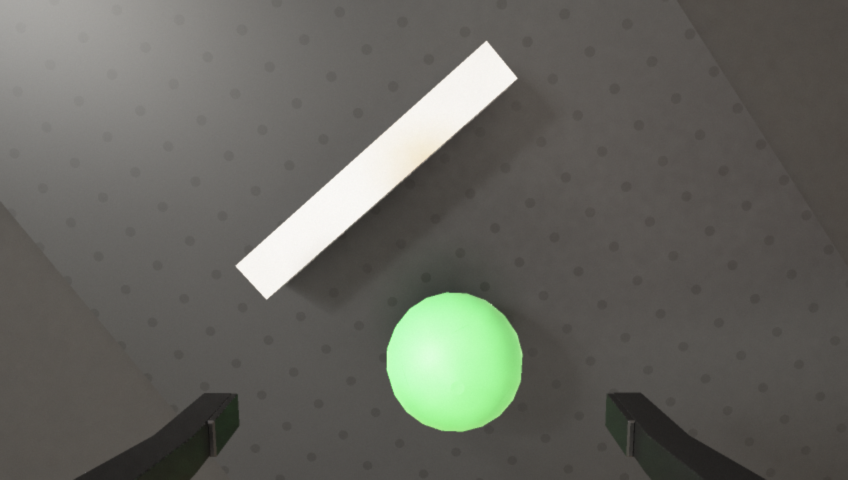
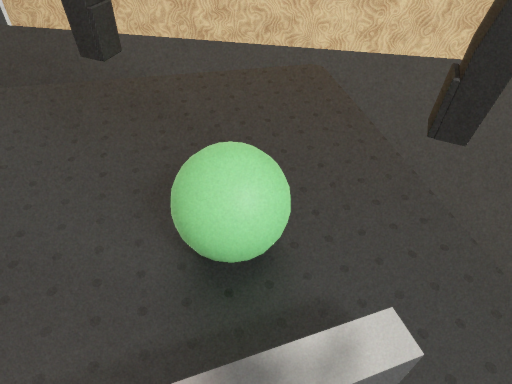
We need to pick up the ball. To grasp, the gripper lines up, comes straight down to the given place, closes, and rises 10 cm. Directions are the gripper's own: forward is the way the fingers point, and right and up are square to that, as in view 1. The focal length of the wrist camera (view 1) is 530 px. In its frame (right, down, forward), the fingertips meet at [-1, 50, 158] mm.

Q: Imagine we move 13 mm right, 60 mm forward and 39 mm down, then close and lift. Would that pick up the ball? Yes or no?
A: No

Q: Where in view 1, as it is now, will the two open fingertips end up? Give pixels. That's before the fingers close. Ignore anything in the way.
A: [325, 433] and [586, 433]

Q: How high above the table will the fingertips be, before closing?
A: 36 mm

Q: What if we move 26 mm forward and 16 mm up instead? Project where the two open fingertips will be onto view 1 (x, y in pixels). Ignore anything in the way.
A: [263, 330] and [582, 329]

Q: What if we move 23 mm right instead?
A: [316, 409] and [683, 409]
